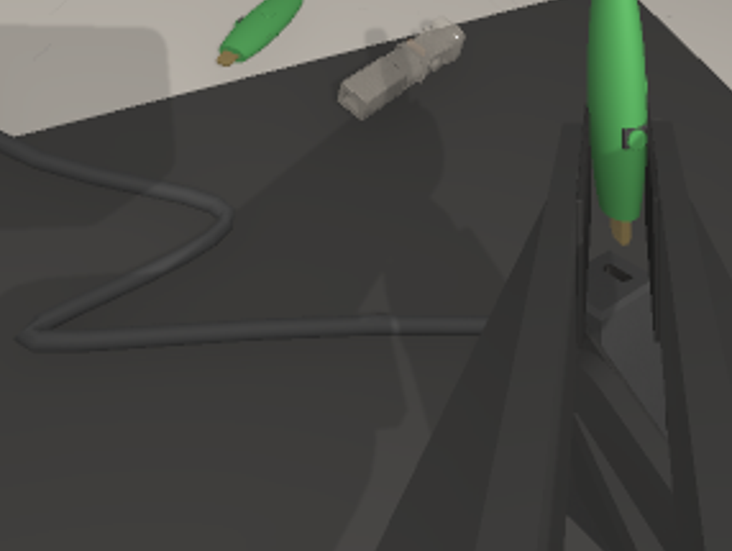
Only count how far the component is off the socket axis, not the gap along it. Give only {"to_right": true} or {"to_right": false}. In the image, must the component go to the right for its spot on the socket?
{"to_right": false}
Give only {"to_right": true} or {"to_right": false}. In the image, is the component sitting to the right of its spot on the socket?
{"to_right": true}
